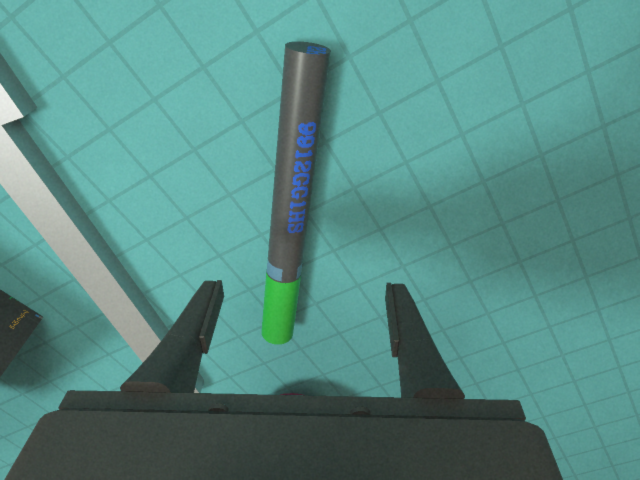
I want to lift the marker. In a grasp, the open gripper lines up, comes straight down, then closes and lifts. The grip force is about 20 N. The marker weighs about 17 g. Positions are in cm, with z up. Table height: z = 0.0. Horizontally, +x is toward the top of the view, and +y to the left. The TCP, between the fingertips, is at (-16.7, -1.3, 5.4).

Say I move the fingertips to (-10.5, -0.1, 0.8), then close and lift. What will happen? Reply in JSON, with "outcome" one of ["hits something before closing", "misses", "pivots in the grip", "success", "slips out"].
{"outcome": "success"}
